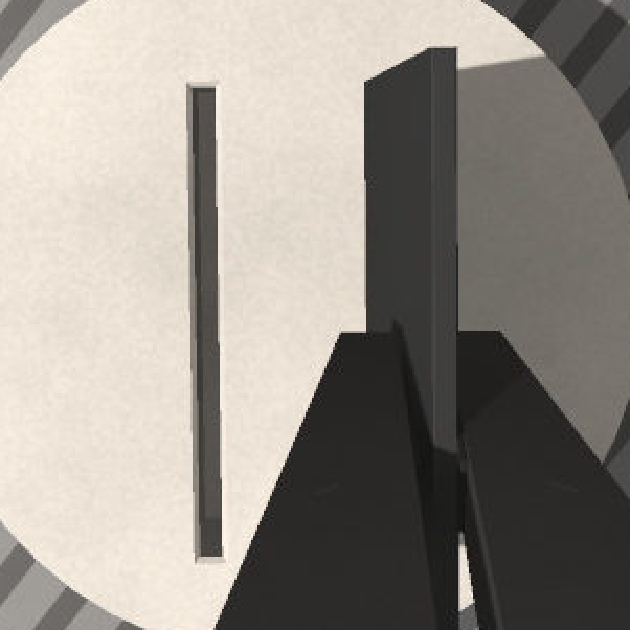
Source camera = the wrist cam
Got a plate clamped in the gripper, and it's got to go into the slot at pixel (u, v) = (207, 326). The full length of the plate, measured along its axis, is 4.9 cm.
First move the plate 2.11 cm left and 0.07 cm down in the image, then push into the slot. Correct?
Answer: No. Swing the plate's tail end 3° left, pivoting on its leading end. Then make that move, and guide it straight in.
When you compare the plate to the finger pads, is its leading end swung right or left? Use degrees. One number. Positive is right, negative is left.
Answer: -4
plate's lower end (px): (375, 328)
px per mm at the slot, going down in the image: 7.7
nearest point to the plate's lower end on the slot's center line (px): (205, 334)
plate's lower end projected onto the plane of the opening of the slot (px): (369, 320)
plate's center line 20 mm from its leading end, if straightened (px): (390, 353)
